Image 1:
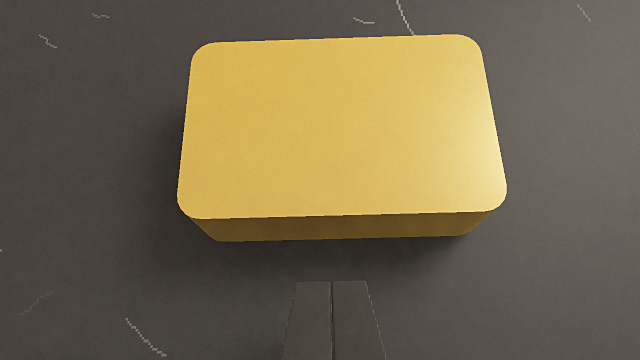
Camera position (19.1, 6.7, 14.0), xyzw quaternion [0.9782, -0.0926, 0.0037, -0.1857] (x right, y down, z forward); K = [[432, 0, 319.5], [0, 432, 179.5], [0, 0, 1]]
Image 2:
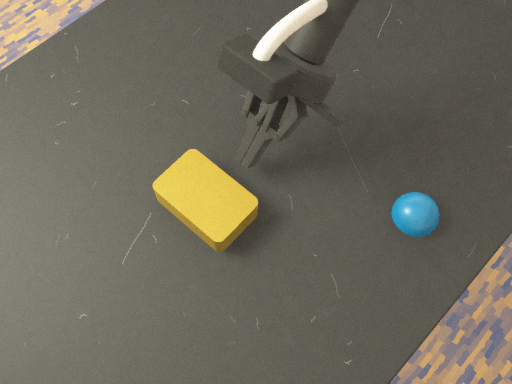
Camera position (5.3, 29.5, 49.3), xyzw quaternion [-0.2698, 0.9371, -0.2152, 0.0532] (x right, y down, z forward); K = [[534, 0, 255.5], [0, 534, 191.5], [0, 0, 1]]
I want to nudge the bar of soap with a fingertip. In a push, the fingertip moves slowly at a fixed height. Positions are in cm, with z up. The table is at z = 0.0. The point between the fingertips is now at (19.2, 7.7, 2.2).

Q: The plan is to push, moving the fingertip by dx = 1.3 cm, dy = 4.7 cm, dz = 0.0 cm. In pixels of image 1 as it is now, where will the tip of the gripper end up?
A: (342, 141)

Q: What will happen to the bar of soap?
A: It slides along with almost no turn.
